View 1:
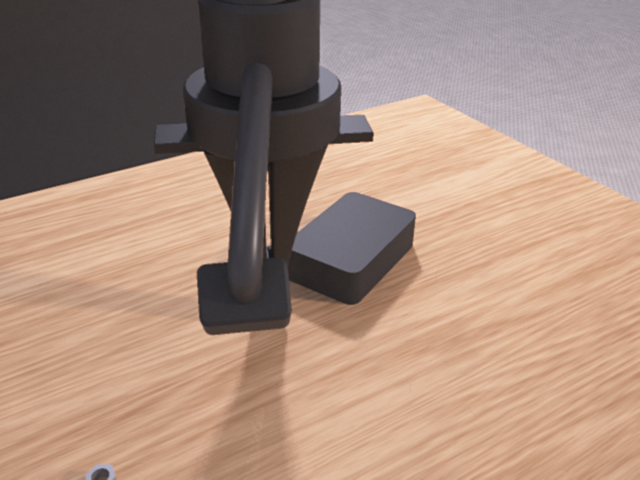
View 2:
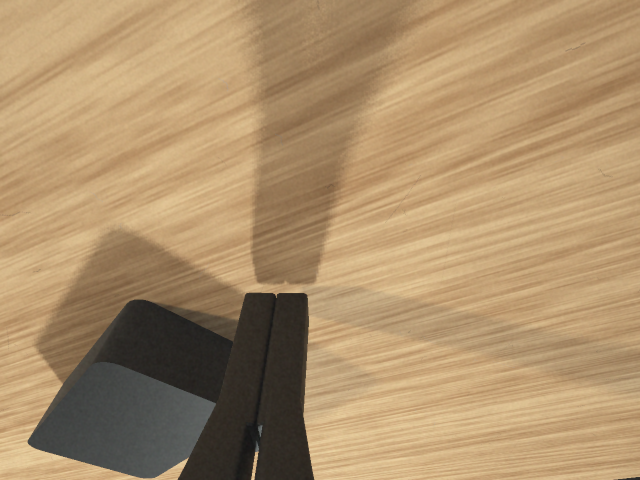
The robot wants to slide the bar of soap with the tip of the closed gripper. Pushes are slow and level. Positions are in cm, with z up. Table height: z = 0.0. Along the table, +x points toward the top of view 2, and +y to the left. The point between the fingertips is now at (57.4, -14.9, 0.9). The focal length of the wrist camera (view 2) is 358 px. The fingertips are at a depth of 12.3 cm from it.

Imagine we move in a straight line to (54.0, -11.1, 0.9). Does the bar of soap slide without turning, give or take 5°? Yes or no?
Yes

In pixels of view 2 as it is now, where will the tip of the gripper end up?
(191, 362)

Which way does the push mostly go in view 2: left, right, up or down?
left

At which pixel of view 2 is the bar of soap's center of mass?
(143, 400)

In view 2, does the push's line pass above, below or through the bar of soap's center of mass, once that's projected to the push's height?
Through it

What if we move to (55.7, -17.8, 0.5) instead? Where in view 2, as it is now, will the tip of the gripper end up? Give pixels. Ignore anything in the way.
(360, 332)
